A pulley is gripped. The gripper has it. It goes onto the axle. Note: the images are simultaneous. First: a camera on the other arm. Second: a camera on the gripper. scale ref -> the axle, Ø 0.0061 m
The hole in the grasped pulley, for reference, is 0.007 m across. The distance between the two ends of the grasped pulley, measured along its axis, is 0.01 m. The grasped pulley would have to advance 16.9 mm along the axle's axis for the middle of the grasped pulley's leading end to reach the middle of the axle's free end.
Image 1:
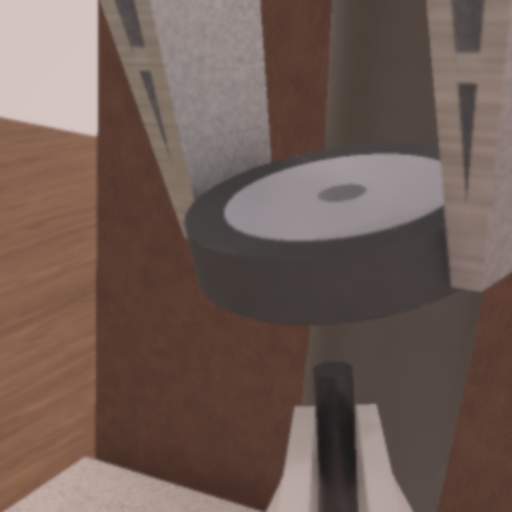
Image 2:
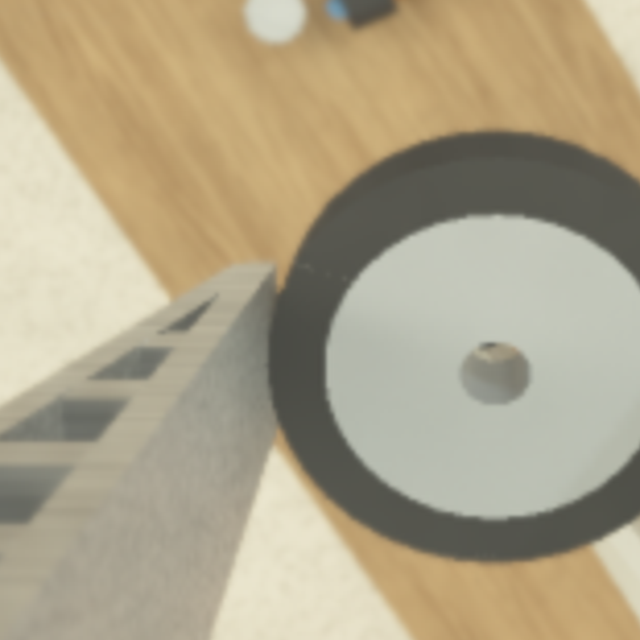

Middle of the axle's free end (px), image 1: (332, 368)
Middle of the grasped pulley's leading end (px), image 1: (351, 255)
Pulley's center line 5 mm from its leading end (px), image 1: (346, 223)
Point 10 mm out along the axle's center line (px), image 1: (328, 306)
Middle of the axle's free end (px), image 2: (483, 323)
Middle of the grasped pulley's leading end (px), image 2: (495, 331)
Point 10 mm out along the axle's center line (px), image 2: (483, 349)
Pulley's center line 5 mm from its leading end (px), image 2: (495, 352)
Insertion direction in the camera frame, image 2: [-0.01, -0.22, 0.98]
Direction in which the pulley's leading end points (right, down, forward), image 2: [-0.01, -0.37, 0.93]
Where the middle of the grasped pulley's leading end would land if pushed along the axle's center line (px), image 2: (495, 289)
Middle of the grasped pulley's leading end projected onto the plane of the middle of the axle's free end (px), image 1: (356, 361)

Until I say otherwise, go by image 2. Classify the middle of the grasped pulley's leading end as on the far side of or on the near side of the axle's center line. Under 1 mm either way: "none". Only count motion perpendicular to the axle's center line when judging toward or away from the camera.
Near side

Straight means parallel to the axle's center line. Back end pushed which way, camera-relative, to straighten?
Toward the camera.

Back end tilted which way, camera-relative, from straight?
Away from the camera.

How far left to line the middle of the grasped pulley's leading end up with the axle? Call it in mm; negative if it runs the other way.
1.3

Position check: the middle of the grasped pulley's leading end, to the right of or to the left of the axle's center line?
Right

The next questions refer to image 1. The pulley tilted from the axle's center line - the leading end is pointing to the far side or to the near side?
Far side

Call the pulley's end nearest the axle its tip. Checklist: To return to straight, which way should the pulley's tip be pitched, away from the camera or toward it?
The tip should be pitched 7° toward the camera.

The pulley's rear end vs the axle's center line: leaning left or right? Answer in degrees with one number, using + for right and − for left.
-6
